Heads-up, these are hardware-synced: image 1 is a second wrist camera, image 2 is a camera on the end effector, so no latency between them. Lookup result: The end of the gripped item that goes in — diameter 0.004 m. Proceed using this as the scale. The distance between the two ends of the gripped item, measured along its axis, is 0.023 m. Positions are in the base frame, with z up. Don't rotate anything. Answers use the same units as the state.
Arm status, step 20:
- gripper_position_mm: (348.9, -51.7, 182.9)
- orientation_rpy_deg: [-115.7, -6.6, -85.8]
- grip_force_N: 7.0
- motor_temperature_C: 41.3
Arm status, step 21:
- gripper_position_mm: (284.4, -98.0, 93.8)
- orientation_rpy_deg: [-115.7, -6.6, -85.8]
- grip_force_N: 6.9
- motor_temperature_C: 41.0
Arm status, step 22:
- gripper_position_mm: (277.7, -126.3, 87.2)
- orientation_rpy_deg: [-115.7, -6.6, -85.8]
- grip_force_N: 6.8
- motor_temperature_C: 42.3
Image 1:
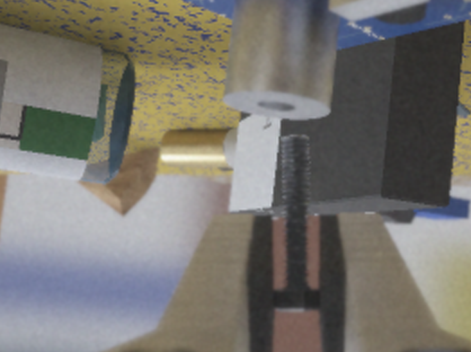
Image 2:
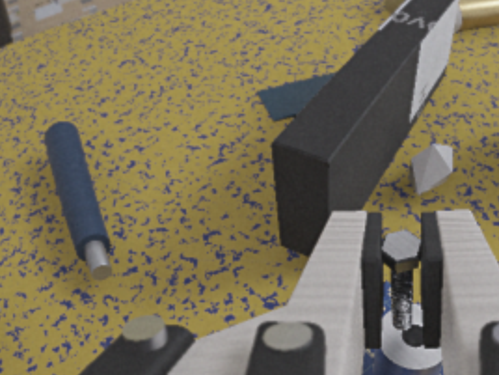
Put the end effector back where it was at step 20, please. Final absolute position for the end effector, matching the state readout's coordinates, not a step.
(348.9, -51.7, 182.9)
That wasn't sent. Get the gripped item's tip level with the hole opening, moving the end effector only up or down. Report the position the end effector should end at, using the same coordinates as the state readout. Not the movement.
(277.7, -126.3, 83.3)
